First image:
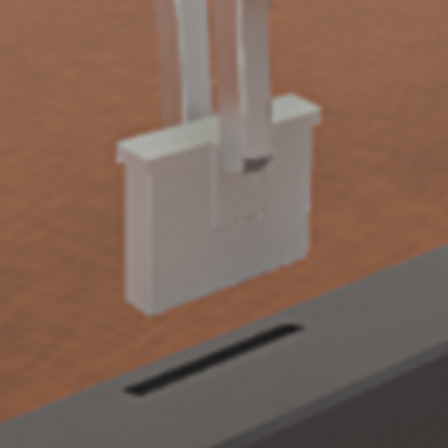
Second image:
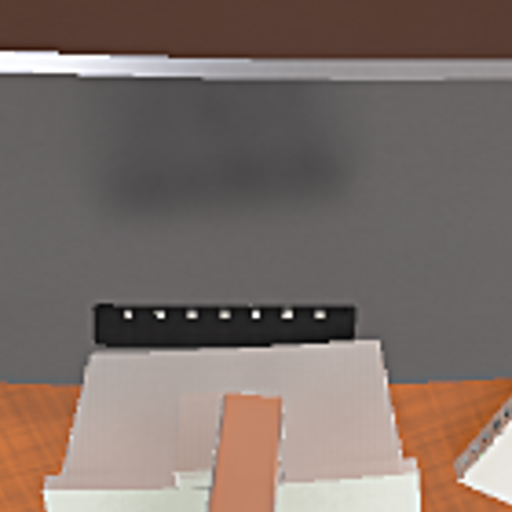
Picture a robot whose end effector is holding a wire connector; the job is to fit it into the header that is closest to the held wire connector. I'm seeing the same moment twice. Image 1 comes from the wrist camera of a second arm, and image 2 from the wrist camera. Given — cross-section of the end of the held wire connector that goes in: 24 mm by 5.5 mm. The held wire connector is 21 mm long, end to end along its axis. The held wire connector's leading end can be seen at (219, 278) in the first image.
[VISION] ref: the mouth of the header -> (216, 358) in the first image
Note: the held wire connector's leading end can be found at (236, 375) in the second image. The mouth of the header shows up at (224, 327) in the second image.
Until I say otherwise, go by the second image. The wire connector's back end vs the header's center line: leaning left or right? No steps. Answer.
Left
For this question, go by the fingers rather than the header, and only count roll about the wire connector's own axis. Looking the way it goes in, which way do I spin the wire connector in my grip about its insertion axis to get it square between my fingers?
Clockwise
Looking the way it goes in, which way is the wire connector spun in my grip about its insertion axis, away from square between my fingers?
Counterclockwise
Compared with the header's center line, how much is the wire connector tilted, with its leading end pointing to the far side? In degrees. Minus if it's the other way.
20
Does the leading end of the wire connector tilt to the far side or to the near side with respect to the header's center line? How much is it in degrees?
20° to the far side
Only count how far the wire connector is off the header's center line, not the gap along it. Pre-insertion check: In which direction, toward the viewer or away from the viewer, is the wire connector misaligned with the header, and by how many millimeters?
Toward the viewer, 7 mm
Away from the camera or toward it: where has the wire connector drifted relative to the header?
Toward it
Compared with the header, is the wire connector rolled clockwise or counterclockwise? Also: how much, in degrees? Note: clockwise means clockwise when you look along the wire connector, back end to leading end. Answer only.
6° counterclockwise
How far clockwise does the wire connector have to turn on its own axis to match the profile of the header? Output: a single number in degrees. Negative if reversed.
6
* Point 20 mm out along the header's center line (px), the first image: (182, 211)
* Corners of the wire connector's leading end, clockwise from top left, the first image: (123, 300), (282, 242), (309, 257), (149, 318)
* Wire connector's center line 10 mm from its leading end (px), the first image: (221, 207)
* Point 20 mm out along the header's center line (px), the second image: (236, 499)
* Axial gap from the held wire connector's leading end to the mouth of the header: 12 mm
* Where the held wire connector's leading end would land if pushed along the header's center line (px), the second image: (230, 277)
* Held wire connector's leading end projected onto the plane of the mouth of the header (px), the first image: (239, 365)
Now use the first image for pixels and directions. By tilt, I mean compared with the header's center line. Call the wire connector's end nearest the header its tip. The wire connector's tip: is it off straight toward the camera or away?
Away, by 17°.
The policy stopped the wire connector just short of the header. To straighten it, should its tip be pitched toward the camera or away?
Its tip should be pitched toward the camera.
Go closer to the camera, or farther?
Farther.
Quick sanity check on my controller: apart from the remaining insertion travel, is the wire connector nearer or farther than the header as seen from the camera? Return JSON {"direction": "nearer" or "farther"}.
{"direction": "nearer"}
